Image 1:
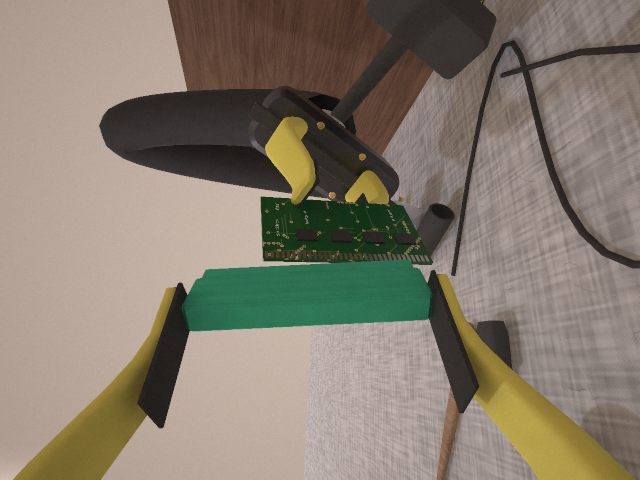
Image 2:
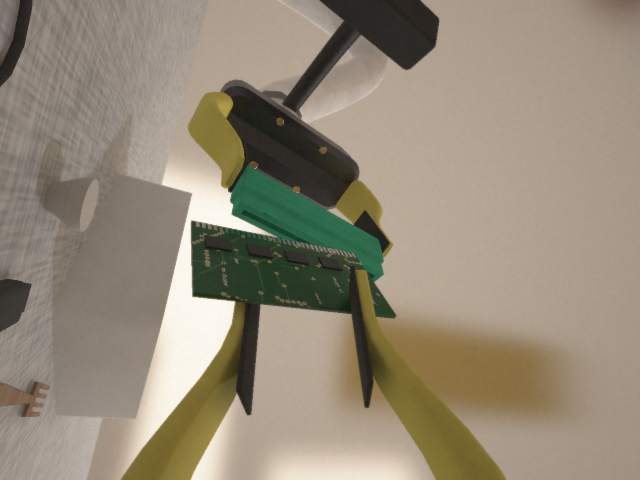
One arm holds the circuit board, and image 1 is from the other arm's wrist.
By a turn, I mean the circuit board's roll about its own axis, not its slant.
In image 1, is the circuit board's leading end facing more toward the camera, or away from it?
Toward
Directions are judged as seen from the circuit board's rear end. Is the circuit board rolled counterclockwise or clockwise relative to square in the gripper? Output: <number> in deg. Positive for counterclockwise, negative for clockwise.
-26
